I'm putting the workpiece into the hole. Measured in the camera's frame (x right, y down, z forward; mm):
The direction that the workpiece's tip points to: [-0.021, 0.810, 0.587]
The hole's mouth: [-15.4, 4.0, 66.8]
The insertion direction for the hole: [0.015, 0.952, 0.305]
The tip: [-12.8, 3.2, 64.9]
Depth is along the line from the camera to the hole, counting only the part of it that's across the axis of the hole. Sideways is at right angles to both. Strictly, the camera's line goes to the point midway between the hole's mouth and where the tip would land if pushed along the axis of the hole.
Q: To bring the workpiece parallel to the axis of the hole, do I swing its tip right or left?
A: Left

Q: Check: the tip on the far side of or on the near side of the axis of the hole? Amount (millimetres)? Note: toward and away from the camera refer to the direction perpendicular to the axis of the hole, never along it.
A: Near side, 2 mm

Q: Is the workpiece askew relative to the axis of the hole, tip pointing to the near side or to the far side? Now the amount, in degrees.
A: Far side, 18.2°

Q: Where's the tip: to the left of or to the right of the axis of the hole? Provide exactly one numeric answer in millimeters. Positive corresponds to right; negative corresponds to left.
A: 2
